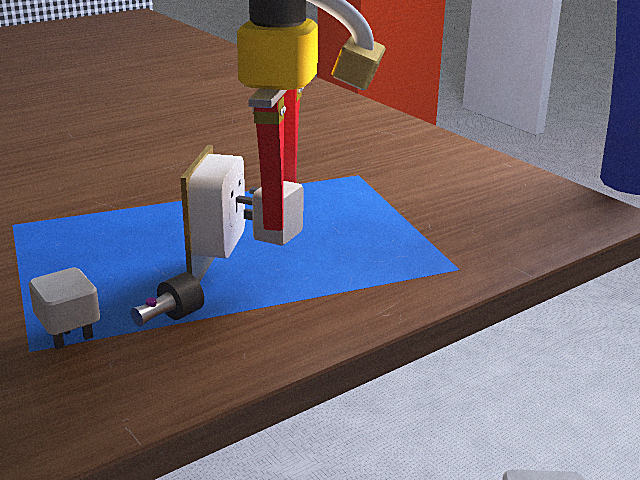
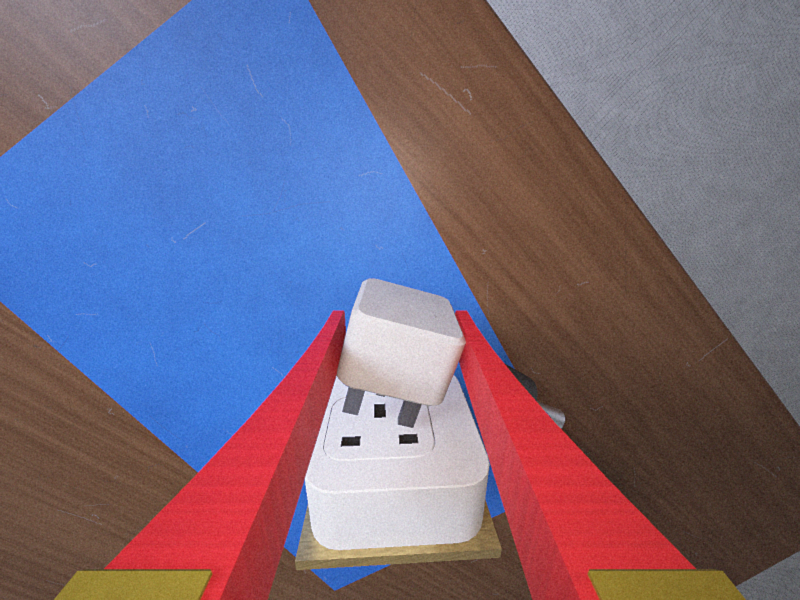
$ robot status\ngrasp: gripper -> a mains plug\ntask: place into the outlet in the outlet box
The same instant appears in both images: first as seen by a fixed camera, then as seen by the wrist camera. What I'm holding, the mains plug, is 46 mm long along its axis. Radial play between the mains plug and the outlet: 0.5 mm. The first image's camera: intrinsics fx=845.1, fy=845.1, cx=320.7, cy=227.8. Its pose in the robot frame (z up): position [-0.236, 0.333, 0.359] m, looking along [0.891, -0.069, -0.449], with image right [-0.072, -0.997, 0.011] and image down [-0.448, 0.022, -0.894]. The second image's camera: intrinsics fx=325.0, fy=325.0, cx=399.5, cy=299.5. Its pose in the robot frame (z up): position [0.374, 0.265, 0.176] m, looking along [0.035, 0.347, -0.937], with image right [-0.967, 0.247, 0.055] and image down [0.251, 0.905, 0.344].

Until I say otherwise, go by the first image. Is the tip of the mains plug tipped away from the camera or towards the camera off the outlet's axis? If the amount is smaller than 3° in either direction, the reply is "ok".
Away
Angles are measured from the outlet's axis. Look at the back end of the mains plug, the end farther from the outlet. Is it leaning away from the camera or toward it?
Toward it
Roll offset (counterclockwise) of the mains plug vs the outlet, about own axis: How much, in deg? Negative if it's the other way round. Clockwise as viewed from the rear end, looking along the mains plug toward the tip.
-3
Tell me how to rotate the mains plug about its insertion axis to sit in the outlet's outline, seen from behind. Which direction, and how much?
Counterclockwise, 3 degrees
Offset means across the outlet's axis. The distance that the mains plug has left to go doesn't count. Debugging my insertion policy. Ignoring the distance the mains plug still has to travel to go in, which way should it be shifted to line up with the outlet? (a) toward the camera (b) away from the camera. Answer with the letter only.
a
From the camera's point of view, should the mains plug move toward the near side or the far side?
Toward the near side.
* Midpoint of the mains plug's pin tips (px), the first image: (244, 204)
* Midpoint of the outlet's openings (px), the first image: (236, 198)
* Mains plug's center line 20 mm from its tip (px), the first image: (265, 209)
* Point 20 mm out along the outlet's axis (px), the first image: (260, 200)
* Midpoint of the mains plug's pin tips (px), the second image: (379, 402)
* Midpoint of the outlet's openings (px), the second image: (379, 422)
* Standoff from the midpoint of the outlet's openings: 6.5 mm
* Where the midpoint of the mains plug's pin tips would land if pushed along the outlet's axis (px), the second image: (379, 414)
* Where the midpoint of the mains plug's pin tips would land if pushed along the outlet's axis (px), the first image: (236, 204)
